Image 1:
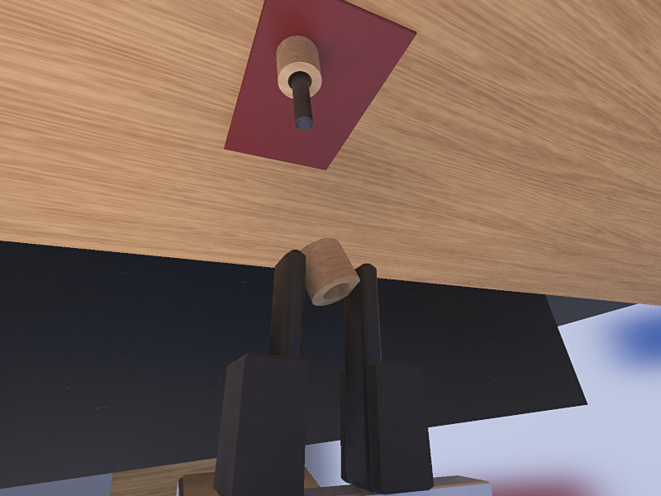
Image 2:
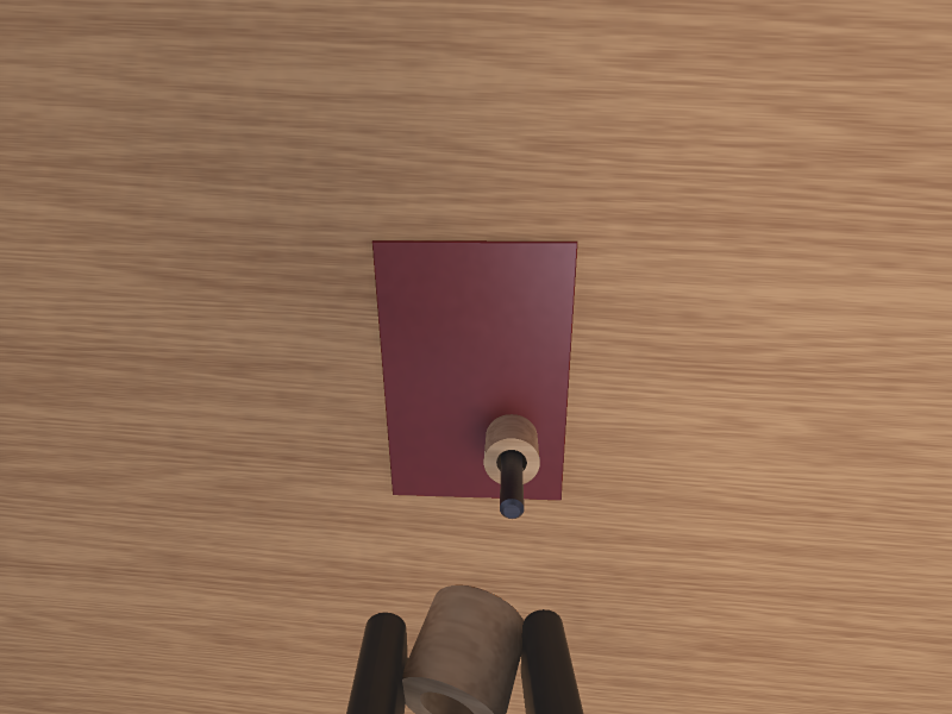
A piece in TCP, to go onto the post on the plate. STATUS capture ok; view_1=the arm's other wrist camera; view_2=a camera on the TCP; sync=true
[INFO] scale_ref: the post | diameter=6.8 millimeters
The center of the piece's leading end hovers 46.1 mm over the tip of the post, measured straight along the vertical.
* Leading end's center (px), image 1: (317, 253)
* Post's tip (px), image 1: (304, 125)
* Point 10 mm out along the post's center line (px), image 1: (306, 146)
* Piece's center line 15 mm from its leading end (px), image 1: (335, 288)
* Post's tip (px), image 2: (511, 511)
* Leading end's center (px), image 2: (479, 615)
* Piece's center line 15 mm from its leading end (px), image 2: (450, 702)
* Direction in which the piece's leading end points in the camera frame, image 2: [0.32, -0.54, 0.78]
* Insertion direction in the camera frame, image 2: [0.06, -0.37, 0.93]
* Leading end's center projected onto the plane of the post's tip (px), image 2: (489, 469)
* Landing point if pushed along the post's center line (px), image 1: (306, 152)

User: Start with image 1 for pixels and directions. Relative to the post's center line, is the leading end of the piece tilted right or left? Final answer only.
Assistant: Left

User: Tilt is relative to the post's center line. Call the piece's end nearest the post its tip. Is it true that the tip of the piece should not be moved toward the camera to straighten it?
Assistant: No

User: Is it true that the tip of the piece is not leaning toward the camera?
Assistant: Yes

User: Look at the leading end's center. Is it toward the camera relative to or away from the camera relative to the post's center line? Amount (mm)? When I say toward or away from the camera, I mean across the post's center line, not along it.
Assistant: Away, 14.7 mm

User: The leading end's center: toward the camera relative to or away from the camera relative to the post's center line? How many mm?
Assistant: Away, 14.7 mm
